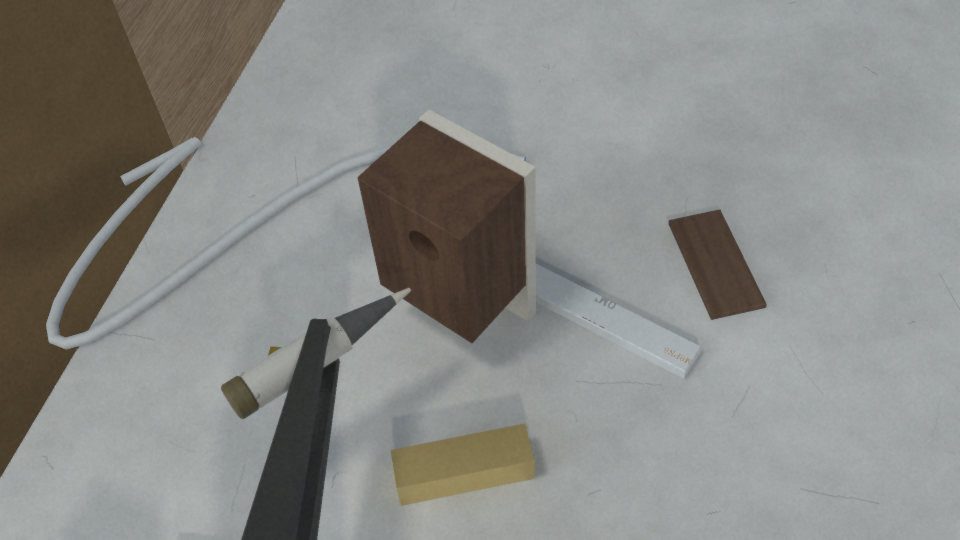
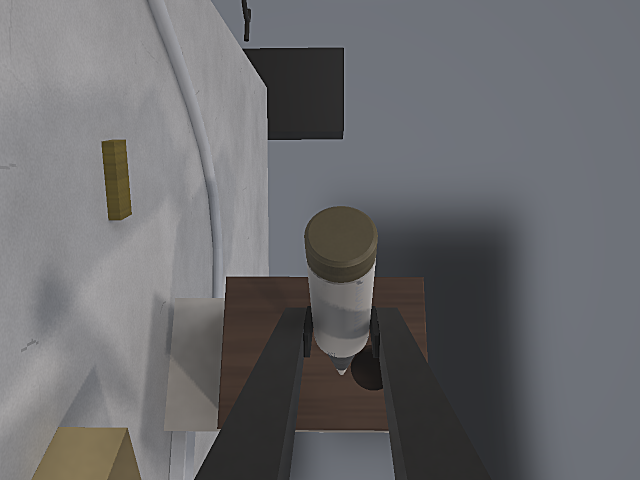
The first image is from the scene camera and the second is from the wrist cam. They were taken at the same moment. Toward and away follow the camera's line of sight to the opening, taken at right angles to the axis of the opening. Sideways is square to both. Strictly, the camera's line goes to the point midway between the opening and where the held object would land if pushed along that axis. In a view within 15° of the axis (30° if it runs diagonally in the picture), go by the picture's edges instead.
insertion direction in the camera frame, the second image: [0.03, 0.31, 0.95]
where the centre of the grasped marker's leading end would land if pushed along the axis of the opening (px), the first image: (432, 266)
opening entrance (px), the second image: (373, 367)
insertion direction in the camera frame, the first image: [0.62, -0.65, 0.44]
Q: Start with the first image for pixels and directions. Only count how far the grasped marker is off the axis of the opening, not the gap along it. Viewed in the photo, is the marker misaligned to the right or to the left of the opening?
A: Right
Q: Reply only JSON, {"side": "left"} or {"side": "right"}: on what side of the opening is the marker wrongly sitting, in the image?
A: {"side": "right"}
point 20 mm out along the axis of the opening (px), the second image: (376, 361)
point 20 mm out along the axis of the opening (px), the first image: (394, 275)
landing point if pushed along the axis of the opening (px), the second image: (341, 376)
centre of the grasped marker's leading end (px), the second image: (341, 372)
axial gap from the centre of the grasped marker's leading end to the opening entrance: 15.6 mm
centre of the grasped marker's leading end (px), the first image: (409, 289)
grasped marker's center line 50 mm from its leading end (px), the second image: (341, 311)
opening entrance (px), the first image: (423, 245)
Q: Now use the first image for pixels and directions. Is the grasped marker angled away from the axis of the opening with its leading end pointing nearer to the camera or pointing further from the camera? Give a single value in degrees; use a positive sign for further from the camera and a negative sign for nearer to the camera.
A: -7.6
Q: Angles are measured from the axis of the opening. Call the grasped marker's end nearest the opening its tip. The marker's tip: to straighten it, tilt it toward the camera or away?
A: Away, by 7.6°.
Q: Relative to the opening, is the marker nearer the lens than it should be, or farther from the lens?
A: Farther
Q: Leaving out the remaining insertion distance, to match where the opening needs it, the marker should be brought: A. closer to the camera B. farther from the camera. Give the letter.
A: A
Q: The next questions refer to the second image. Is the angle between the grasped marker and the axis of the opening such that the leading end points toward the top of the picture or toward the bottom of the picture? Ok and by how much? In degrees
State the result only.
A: down, 14.4°
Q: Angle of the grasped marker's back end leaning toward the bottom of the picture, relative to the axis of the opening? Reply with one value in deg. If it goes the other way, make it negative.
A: -14.4
